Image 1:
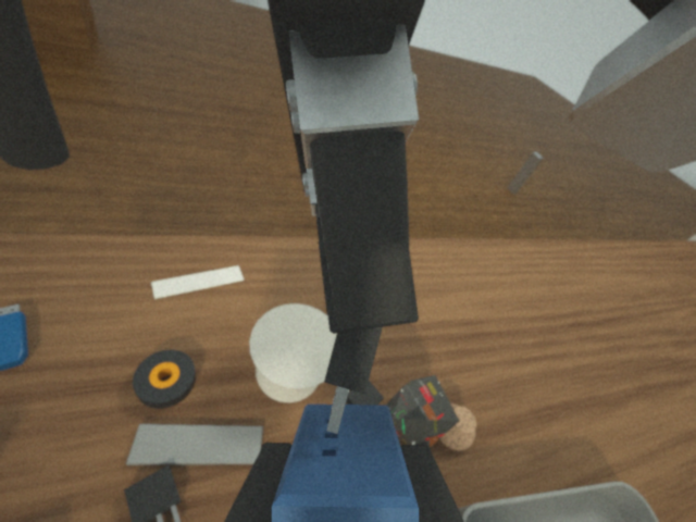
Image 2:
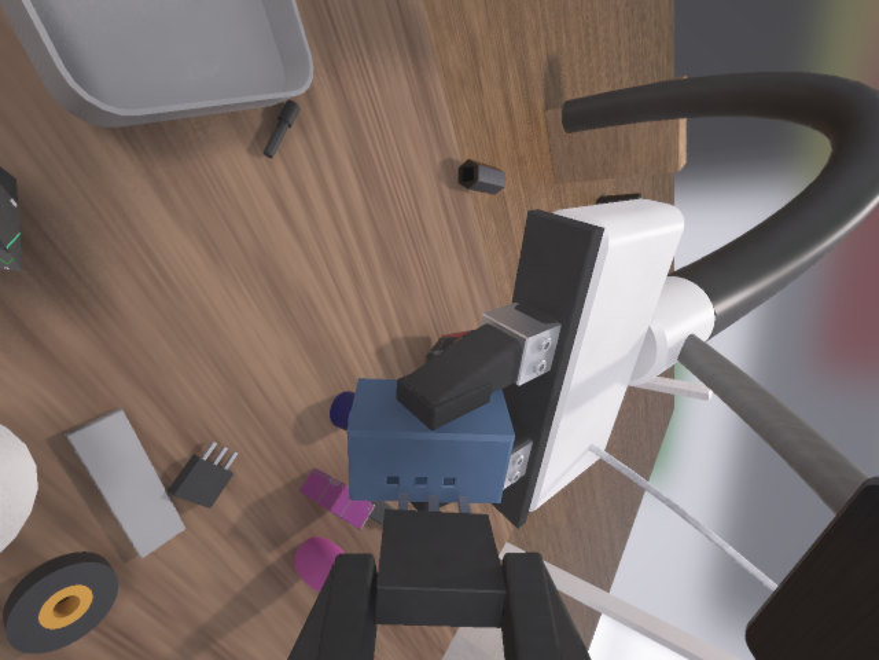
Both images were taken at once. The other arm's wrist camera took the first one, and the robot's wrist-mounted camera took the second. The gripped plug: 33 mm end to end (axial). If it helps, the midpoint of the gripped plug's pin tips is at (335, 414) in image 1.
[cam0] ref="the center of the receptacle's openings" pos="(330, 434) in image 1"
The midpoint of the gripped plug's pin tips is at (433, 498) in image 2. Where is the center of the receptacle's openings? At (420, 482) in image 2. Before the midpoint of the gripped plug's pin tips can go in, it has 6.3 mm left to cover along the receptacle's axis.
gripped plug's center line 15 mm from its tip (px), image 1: (351, 355)
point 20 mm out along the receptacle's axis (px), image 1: (332, 355)
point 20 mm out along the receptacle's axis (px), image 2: (421, 548)
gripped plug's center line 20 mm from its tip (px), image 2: (436, 555)
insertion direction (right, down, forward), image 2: [-0.04, -0.48, 0.88]
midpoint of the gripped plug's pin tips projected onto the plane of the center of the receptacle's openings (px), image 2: (432, 479)
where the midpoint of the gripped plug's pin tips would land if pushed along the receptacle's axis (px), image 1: (334, 440)

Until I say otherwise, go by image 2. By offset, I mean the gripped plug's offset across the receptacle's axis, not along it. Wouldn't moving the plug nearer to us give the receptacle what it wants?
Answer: No

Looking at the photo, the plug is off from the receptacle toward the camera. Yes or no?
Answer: Yes

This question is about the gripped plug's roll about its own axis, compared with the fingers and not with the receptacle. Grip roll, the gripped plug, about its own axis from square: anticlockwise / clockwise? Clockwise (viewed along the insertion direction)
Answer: clockwise

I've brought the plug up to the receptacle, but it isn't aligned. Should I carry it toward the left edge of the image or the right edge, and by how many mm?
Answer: The left edge, 3 mm

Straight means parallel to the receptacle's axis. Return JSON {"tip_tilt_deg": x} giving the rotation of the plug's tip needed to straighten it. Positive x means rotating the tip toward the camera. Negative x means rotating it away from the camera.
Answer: {"tip_tilt_deg": 14}

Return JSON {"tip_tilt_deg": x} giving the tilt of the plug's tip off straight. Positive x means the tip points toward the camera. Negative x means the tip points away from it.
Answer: {"tip_tilt_deg": -14}

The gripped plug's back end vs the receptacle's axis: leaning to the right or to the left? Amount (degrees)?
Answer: 1° right

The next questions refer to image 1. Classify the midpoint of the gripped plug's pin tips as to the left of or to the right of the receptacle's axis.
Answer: right

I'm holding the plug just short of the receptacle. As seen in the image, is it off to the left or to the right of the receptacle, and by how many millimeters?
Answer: To the right, 1 mm

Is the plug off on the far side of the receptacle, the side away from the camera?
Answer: No

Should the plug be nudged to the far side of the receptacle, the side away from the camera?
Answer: Yes
